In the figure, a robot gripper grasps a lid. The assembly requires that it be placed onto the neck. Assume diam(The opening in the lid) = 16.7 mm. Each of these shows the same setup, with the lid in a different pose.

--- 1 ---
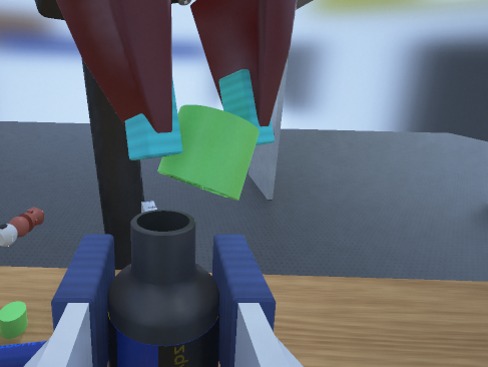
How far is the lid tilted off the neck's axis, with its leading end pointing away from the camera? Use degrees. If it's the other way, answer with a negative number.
-16
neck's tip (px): (163,220)

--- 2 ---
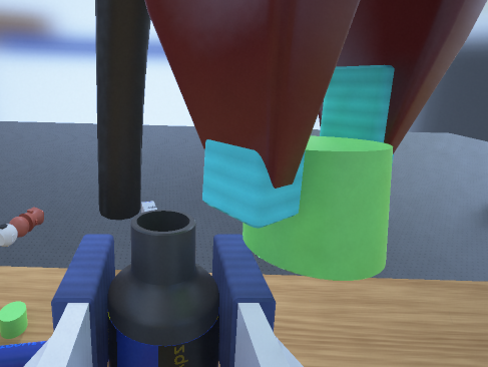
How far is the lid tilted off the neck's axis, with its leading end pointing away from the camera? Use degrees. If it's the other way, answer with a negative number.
0
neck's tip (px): (163,220)

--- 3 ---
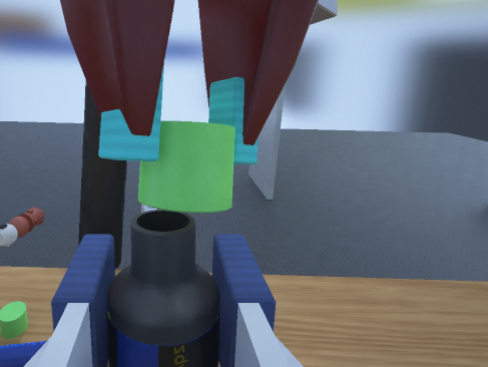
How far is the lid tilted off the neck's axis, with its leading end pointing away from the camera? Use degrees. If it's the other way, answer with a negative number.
-9
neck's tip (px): (163,220)

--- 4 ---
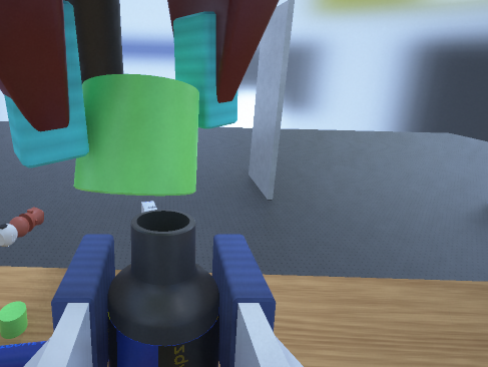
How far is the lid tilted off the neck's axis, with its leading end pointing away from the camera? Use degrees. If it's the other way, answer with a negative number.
-11
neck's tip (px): (163,220)
